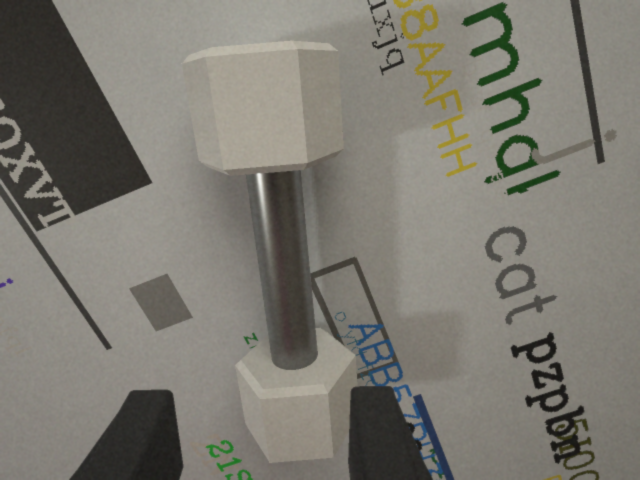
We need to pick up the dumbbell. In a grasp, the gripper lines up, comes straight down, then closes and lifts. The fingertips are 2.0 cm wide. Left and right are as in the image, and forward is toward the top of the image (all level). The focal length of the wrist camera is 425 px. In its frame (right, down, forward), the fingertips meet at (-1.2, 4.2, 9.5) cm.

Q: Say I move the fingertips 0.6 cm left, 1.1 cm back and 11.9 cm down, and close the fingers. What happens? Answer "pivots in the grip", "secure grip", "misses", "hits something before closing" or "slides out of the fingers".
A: secure grip
